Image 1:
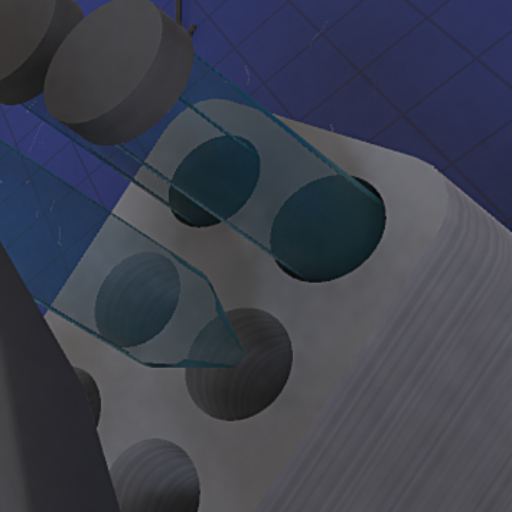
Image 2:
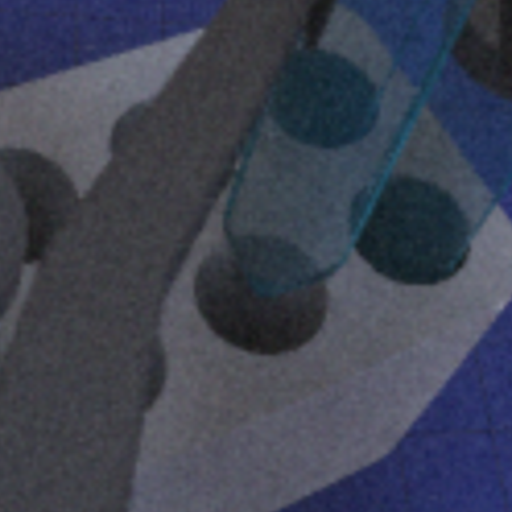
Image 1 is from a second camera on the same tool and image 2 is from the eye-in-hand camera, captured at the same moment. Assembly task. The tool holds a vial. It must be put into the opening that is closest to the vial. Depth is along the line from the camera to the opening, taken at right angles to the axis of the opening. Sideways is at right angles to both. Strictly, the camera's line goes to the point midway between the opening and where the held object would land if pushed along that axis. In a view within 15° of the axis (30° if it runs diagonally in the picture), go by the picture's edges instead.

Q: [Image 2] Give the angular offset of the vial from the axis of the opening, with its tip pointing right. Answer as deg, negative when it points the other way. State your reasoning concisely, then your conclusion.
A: Tip at (264, 284)
50 mm back along its center line: (339, 107)
If it were straight, that would be at (344, 112)
The difference has a component of 6.9 px left
At about 7.43 px/mm, that's 6.9 / 7.43 = 0.9 mm
Its rear end leans asin(0.9 / 50) = 1° that way, so its tip points right
Answer: 1
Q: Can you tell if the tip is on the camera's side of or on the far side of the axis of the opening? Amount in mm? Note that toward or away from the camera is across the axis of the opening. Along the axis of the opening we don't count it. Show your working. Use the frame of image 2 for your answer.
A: Image 2: tip at (264, 284), opening at (261, 293)
Image 1: tip at (231, 355), opening at (236, 362)
Let g be the gap along the axis, d the offset away from image 2's camera, and s the offset to the right in image 2
s ≈ -0.3 mm
In image 2 it looks 1.5 mm out along the axis: 0.5 g + 0.86 d = 1.5
In image 1 it looks -0.7 mm across the axis (down is positive): -0.79 d - 0.61 s = -0.7
Solving: g = 1.1 mm, d = 1.1 mm
Answer: far side, 1.1 mm
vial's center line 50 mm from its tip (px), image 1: (43, 238)
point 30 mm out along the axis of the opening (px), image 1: (130, 295)
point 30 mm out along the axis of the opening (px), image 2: (306, 199)
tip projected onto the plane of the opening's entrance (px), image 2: (262, 287)
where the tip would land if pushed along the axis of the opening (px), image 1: (235, 357)
